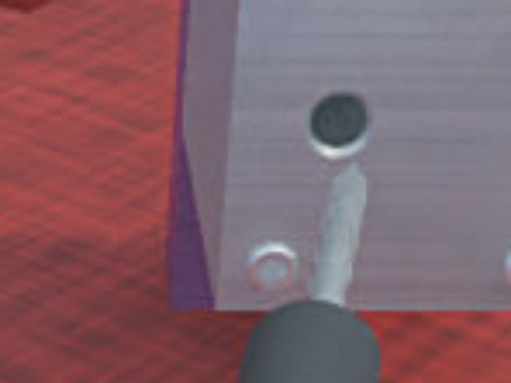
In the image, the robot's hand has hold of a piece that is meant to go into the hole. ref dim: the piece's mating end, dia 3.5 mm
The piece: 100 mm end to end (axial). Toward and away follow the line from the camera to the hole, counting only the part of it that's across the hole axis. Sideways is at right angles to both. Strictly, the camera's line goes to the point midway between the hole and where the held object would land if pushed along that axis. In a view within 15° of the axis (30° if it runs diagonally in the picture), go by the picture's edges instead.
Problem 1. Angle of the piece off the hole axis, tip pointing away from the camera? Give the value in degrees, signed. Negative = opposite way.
5

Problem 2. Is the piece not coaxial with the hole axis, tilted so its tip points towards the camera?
No

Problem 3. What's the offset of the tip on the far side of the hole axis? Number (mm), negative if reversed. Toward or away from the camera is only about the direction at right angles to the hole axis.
-0.2

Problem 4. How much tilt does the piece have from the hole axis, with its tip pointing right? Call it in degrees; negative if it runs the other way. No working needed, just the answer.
12
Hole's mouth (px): (339, 124)
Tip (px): (354, 166)
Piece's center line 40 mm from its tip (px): (311, 362)
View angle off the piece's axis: 24°
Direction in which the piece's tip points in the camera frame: [0.23, -0.60, 0.77]
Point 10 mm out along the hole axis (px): (353, 165)
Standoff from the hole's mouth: 10.8 mm
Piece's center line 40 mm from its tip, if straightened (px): (420, 369)
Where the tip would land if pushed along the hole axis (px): (339, 121)
